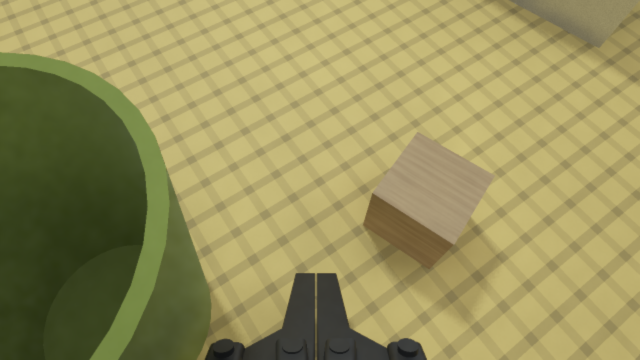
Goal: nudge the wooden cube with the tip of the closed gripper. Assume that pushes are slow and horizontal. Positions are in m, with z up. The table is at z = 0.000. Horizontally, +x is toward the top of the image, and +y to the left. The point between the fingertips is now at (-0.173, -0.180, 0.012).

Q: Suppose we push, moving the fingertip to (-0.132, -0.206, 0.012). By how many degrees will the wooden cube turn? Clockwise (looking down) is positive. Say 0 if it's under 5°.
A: 48
